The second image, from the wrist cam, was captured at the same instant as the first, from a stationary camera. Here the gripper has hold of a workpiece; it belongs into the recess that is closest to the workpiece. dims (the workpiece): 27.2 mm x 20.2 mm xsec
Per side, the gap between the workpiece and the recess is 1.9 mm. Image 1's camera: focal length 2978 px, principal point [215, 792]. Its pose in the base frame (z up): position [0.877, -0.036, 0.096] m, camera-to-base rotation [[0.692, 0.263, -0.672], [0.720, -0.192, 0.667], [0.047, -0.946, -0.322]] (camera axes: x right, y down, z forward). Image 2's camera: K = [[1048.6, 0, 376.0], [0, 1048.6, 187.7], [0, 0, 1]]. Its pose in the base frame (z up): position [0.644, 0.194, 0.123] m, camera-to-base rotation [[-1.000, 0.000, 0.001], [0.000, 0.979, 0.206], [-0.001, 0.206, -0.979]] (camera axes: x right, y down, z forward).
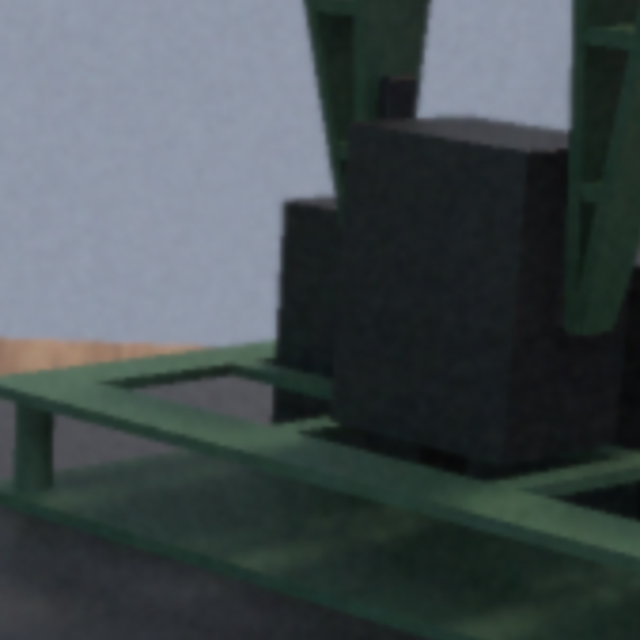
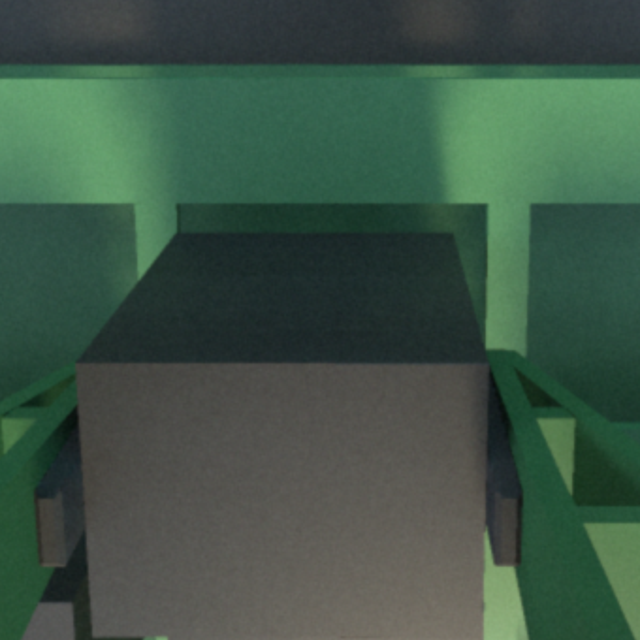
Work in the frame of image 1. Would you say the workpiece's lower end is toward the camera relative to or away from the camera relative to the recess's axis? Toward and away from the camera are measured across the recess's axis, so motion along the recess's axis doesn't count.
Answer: toward
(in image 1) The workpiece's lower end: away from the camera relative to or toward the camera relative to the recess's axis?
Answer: toward
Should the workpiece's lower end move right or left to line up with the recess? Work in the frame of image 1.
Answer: left
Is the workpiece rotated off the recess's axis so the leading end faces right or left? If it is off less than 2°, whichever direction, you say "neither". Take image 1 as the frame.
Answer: neither
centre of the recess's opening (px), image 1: [456, 444]
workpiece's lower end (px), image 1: [471, 433]
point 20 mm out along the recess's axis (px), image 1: [468, 275]
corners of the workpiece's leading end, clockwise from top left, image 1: [329, 421], [443, 403], [615, 445], [502, 465]
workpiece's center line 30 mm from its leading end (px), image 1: [491, 175]
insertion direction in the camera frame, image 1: [-0.05, 0.95, 0.32]
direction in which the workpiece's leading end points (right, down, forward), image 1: [-0.05, 0.94, 0.32]
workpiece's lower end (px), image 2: [315, 330]
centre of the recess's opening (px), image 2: [333, 319]
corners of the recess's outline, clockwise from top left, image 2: [176, 203], [488, 203], [483, 429], [185, 429]
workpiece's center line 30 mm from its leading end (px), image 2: [290, 471]
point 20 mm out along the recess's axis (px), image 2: [323, 398]
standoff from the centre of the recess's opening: 1.7 mm
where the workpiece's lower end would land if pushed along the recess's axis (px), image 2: [316, 324]
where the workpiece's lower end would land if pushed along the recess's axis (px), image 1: [470, 447]
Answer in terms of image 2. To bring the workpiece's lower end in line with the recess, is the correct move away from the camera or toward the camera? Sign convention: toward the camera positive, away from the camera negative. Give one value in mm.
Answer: 0.9
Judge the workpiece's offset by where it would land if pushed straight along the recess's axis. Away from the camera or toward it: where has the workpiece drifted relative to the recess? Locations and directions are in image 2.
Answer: Away from it
